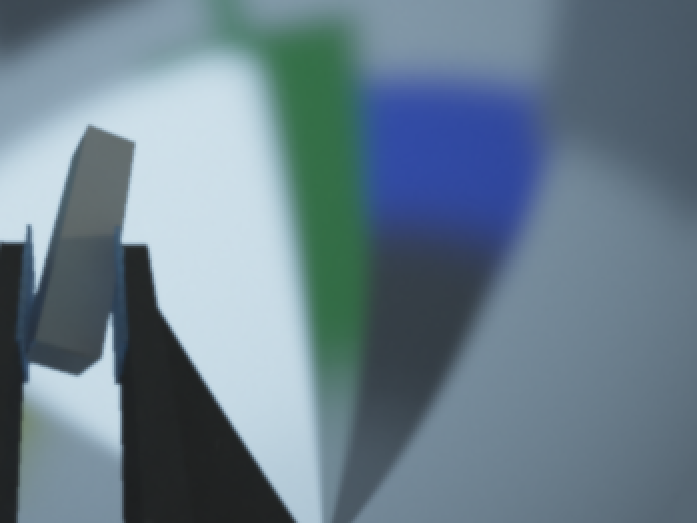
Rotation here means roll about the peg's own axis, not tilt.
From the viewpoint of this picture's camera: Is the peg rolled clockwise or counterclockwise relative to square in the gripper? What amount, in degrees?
Clockwise, 18°
